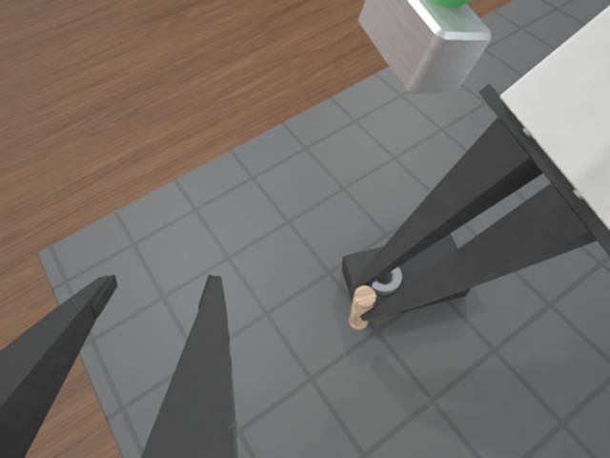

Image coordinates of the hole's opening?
(383, 275)

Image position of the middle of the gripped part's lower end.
(358, 320)

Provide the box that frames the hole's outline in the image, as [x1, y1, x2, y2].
[374, 267, 393, 283]

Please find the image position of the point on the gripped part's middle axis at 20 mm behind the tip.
(361, 310)

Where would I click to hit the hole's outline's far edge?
(385, 267)

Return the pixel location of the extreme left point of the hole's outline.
(375, 273)

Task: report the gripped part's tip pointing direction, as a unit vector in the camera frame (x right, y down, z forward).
[0.02, 0.48, 0.88]

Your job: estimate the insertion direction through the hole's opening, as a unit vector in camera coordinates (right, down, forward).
[0.04, 0.52, 0.85]

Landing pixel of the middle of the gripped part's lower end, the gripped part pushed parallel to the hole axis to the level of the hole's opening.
(357, 323)

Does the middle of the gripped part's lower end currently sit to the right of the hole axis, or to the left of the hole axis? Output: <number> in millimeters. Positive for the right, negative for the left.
-9.9

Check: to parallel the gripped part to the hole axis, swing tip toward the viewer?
yes

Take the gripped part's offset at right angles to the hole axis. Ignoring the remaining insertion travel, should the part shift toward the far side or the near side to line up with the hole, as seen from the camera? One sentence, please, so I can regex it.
It should shift toward the far side.

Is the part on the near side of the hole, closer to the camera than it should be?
Yes

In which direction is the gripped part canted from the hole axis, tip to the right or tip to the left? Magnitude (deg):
left, 2 degrees

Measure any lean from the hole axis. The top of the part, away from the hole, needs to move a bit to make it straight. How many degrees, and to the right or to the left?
2° to the left
